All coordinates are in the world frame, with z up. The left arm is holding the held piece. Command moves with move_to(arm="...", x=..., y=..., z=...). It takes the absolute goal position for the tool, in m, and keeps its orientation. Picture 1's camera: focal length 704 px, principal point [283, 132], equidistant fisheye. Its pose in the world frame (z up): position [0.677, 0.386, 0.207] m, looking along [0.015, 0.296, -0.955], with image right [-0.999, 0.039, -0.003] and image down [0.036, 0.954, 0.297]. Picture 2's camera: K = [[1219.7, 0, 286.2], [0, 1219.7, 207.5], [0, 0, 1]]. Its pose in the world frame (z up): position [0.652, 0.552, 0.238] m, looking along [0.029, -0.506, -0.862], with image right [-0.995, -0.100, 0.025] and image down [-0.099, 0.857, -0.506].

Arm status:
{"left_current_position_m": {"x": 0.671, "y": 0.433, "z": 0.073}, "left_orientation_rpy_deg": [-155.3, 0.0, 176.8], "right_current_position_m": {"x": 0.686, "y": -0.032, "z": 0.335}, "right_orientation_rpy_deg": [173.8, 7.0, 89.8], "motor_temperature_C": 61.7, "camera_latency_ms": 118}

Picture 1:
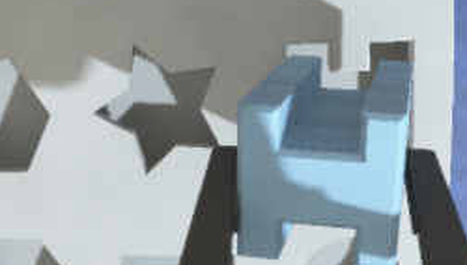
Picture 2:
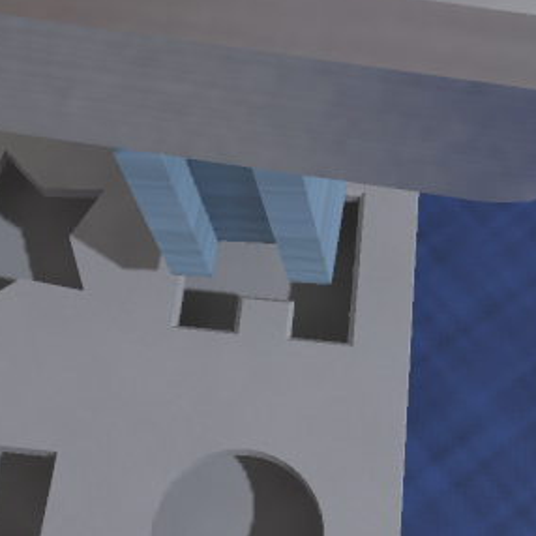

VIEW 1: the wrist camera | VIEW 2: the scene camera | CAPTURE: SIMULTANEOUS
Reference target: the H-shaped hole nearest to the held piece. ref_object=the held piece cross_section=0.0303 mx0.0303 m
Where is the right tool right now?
{"x": 0.686, "y": -0.032, "z": 0.335}
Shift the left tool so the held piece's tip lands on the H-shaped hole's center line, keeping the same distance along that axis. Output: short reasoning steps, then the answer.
Now at {"x": 0.671, "y": 0.433, "z": 0.073}
Move by {"x": -0.002, "y": 0.001, "z": 0.000}
x: 0.671 - 0.002 = 0.669
y: 0.433 + 0.001 = 0.434
z: 0.073 + 0.000 = 0.073
Answer: move_to(arm="left", x=0.669, y=0.434, z=0.073)
